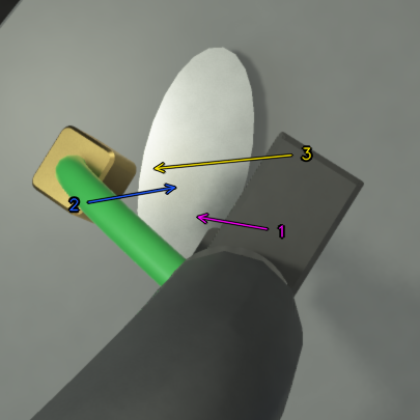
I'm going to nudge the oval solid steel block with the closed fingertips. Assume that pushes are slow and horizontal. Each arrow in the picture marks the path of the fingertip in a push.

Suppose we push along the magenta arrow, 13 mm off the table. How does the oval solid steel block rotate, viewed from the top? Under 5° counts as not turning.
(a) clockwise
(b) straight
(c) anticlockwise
a

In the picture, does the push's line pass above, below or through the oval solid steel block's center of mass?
Below it

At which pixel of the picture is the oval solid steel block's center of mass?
[196, 163]

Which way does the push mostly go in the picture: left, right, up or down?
left

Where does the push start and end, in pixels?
From [267, 229] to [198, 217]
